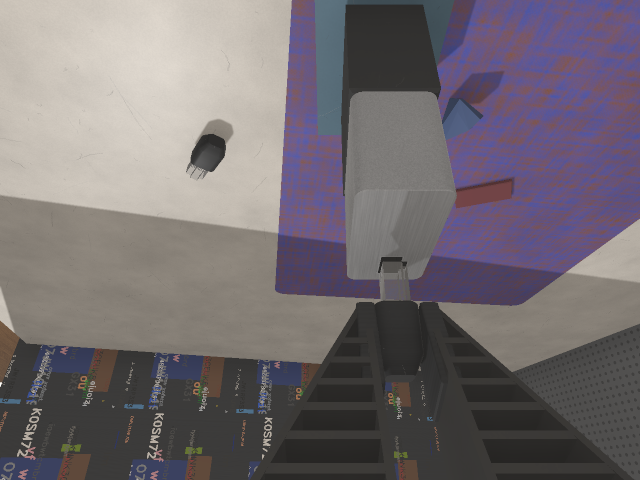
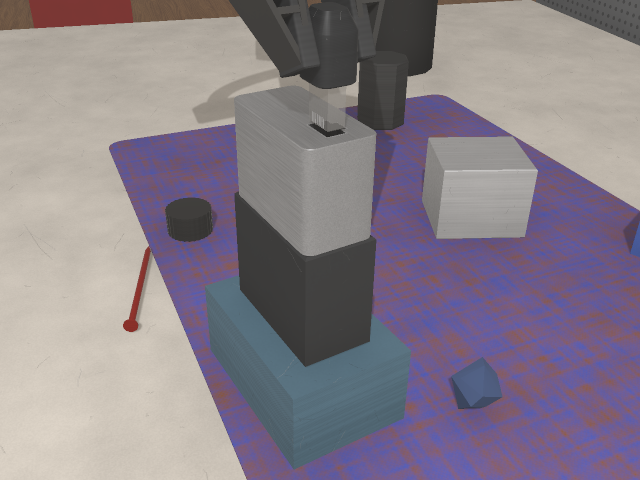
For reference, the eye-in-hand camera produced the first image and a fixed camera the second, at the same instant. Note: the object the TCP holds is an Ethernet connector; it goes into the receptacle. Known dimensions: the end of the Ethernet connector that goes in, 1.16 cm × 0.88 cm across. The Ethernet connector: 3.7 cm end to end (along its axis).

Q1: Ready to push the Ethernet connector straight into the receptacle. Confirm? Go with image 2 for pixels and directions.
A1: Yes. It's lined up and straight, so push it straight in.
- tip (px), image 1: [390, 269]
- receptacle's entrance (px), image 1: [389, 265]
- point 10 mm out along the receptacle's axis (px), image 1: [392, 291]
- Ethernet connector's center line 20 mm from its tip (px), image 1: [394, 323]
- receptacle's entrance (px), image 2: [326, 128]
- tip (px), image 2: [326, 124]
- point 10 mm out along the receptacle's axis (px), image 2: [327, 99]
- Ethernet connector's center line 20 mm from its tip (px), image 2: [327, 64]
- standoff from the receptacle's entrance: 2 mm
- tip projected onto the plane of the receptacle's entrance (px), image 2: [326, 128]
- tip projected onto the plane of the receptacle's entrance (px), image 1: [389, 265]

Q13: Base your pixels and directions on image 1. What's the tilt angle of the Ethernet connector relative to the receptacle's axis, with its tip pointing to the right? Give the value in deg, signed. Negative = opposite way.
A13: 0
